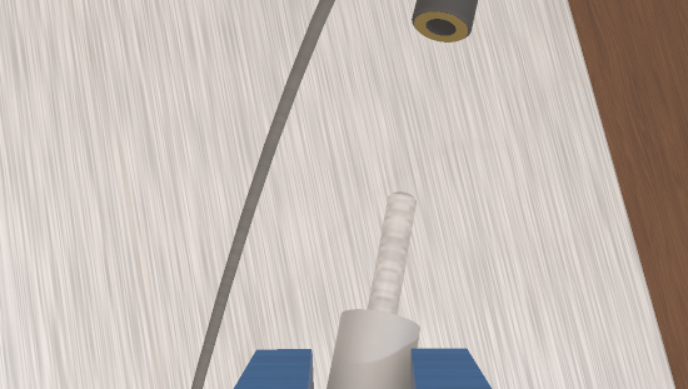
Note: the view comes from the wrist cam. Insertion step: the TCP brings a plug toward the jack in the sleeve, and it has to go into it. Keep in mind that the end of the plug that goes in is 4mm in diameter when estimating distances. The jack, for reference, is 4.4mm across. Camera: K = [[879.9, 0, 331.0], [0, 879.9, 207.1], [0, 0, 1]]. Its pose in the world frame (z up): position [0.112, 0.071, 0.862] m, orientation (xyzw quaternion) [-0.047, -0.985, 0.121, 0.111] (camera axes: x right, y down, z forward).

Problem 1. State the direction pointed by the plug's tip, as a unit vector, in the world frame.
[-0.33, -0.94, -0.07]
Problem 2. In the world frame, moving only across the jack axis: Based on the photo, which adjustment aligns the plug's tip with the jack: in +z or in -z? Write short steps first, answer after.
Move right ≈ -0.2 mm, along [-0.91, 0.35, 0.21]
Move away from the camera ≈ -3.0 mm, along [-0.19, 0.10, -0.98]
z: -0.2 × 0.21 + -3.0 × -0.98 = 2.9 mm
=> +z
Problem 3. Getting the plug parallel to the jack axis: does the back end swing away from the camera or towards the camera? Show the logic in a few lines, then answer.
If it were straight, the plug would be seen about 70° from end-on
It's seen about 67° from end-on
Its back end leans 70 - 67 = 3° towards the camera, so its tip points away from the camera
=> Away
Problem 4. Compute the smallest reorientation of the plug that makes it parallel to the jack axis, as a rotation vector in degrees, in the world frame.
[-3, 1, -2]
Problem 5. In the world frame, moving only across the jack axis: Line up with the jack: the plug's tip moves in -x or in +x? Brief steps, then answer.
Move right ≈ -0.2 mm, along [-0.91, 0.35, 0.21]
Move away from the camera ≈ -3.0 mm, along [-0.19, 0.10, -0.98]
x: -0.2 × -0.91 + -3.0 × -0.19 = 0.8 mm
=> +x
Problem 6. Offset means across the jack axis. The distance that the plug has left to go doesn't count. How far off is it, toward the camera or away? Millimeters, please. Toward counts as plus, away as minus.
-3.0 mm
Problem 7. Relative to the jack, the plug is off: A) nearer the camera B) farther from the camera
B
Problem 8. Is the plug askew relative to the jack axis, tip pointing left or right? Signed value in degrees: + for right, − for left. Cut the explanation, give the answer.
-3
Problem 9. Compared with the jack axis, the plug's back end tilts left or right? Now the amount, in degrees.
3° right
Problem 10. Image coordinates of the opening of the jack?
[440, 27]
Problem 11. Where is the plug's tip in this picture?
[403, 195]
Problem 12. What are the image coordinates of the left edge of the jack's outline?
[425, 24]
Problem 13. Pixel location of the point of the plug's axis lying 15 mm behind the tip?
[384, 299]
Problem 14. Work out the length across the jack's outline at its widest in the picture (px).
31
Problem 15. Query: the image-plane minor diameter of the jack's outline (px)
16
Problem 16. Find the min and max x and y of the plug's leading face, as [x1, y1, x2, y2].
[393, 191, 413, 199]
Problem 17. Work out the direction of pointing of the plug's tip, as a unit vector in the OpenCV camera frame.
[0.19, -0.91, 0.36]
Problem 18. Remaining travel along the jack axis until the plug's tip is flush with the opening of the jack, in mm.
25.2 mm
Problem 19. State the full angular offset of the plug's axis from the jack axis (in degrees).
4
